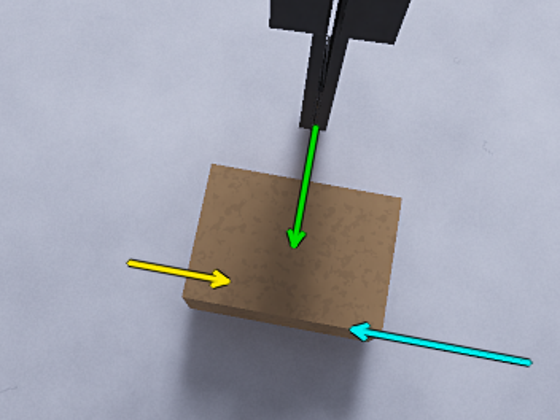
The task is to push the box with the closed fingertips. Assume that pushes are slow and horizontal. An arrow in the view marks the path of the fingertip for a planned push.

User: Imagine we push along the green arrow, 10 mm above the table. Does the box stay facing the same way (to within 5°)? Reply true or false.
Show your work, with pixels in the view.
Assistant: The push goes from (315, 127) to (293, 245).
In the view, it goes mostly down.
The center of mass is at (292, 255).
The push's line passes through the center of mass.
Pushing down, through the center of mass, slides it with almost no turn.
Answer: true
